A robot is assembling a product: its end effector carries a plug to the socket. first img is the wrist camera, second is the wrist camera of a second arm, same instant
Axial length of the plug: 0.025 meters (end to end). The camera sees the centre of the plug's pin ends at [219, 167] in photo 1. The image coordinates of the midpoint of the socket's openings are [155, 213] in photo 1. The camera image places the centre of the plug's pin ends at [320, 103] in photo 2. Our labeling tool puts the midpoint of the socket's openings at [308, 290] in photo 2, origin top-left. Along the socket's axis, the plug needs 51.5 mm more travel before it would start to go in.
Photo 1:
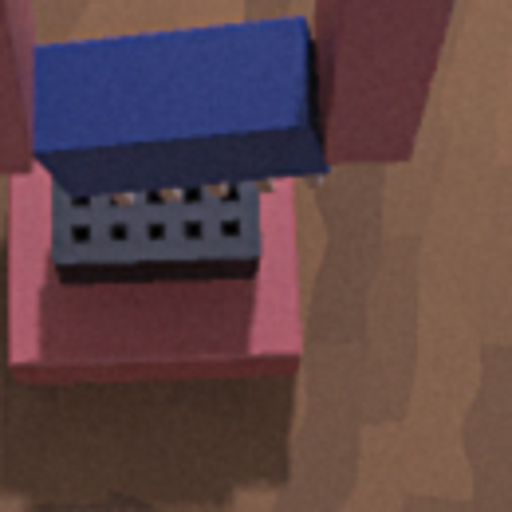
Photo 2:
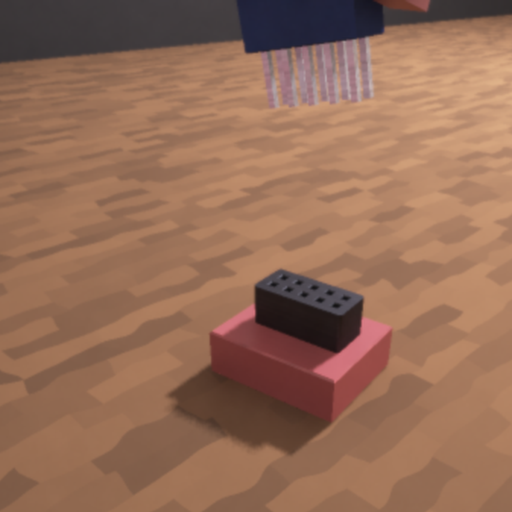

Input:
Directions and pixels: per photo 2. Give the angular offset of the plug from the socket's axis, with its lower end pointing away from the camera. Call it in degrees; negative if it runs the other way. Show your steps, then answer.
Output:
If it were straight, the plug would be seen about 78° from end-on
It's seen about 85° from end-on
Its rear end leans 85 - 78 = 7° away from the camera, so its lower end points towards the camera
Answer: -7
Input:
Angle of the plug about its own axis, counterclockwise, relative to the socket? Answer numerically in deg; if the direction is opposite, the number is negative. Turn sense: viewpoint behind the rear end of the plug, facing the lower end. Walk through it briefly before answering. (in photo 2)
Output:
Across its lower end, its midline runs from [278, 106] to [366, 99]
Matched to the socket, that would run from [278, 106] to [366, 99]
So it's rolled about 0°
Answer: 0
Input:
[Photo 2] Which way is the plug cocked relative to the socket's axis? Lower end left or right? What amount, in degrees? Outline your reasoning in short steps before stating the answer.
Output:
Lower end at [320, 103]
10 mm back along its center line: [313, 50]
If it were straight, that would be at [322, 50]
The difference has a component of 8.5 px left
At about 4.97 px/mm, that's 8.5 / 4.97 = 1.7 mm
Its rear end leans asin(1.7 / 10) = 10° that way, so its lower end points right
Answer: Right, 10°
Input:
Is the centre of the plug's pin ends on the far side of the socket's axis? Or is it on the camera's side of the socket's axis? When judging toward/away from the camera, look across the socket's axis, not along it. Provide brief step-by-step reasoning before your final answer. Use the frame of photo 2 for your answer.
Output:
Photo 2: lower end at [320, 103], socket at [308, 290]
Photo 1: lower end at [219, 167], socket at [155, 213]
Let g be the gap along the axis, d the offset away from photo 2's camera, and s the offset to the right in photo 2
s ≈ 1.0 mm
In photo 2 it looks 39.3 mm out along the axis: 0.88 g + 0.47 d = 39.3
In photo 1 it looks 4.4 mm out along the axis: 0.29 g + 0.84 d + 0.46 s = 4.4
Solving: g = 51.7 mm, d = -13.2 mm
Answer: Camera's side
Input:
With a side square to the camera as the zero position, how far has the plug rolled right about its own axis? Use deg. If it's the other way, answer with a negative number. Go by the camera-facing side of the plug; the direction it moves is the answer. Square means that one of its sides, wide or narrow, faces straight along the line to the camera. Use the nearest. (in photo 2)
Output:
-33
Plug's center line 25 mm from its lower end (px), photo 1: [167, 86]
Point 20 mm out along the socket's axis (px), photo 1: [152, 167]
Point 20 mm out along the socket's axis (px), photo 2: [311, 221]
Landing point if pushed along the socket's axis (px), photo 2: [311, 314]
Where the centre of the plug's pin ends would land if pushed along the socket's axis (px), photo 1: [214, 286]
